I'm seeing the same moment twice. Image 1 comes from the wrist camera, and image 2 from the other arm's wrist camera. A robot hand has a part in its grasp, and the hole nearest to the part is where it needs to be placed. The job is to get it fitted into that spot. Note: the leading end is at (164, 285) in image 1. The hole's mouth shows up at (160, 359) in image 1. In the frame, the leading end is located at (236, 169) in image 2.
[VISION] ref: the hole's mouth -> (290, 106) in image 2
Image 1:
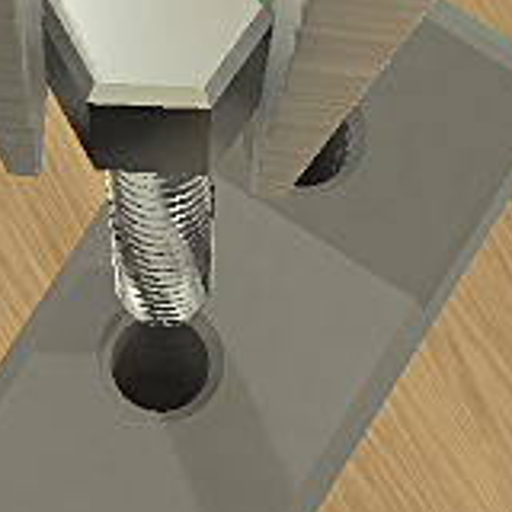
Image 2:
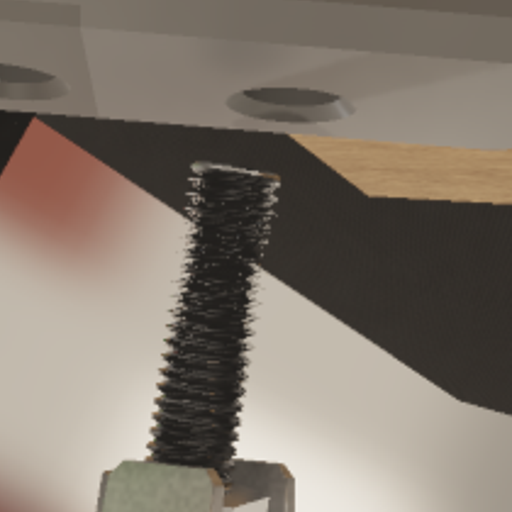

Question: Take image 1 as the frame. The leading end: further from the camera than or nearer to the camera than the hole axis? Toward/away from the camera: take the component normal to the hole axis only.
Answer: Further
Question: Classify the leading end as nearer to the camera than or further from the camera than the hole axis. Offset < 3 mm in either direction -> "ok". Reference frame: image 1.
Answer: Further
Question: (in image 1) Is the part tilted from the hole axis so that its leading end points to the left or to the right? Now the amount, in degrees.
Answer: Right, 5°
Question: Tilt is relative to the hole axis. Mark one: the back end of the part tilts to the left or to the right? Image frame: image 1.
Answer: left
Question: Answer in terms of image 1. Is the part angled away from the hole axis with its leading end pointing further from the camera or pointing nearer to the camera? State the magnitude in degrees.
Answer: Nearer, 7°
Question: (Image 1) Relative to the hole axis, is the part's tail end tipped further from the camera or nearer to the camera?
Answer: Further
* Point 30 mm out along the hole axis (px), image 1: (180, 224)
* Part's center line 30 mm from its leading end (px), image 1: (156, 56)
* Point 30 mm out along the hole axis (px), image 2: (266, 469)
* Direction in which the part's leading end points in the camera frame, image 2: [0.16, -0.99, 0.01]
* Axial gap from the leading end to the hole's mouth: 0.53 cm
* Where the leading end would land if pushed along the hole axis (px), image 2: (240, 109)
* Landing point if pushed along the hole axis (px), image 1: (161, 306)
